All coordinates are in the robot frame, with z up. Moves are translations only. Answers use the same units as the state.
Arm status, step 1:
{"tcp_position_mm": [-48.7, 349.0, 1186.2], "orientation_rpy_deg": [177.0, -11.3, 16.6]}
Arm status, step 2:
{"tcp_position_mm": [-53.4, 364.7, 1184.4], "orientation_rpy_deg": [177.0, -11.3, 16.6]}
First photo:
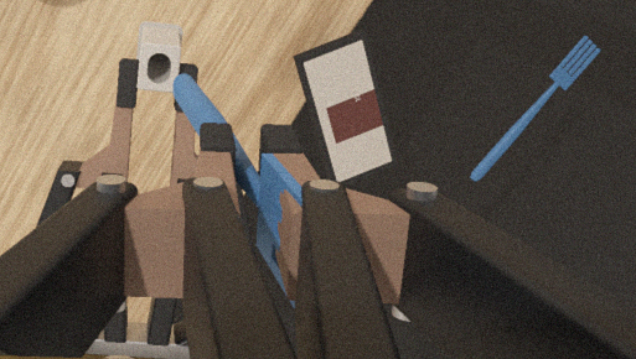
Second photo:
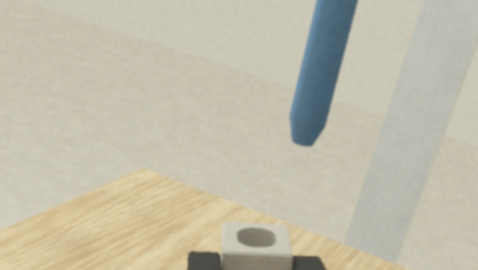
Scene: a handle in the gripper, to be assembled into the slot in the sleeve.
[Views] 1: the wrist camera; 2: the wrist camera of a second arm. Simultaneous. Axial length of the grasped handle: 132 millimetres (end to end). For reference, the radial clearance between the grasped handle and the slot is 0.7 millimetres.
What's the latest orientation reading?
[177.0, -11.3, 16.6]
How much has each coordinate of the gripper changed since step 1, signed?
[-4.7, 15.7, -1.8]
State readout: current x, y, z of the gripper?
[-53.4, 364.7, 1184.4]
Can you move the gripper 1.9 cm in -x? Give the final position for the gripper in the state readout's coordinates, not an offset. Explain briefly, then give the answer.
Now at [-53.4, 364.7, 1184.4]
Move by [-19.0, 0.0, 0.0]
x: -53.4 - 19.0 = -72.4
y: 364.7 + 0.0 = 364.7
z: 1184.4 + 0.0 = 1184.4
Answer: [-72.4, 364.7, 1184.4]
